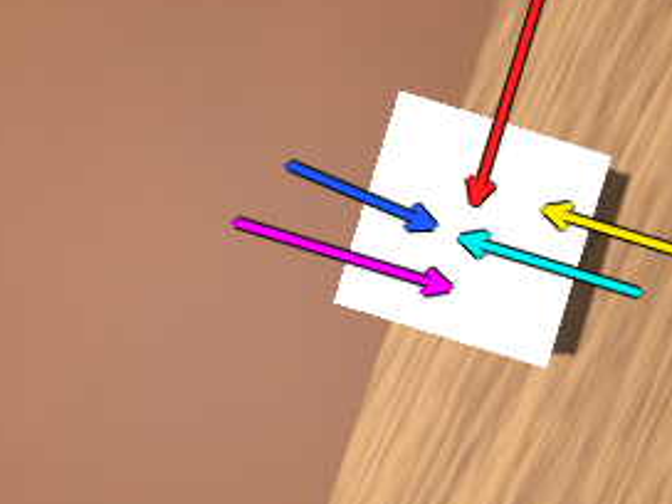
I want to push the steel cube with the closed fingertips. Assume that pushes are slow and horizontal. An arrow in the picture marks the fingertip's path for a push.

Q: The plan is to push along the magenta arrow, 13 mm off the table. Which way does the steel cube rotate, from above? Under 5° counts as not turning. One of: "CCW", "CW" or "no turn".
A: CCW
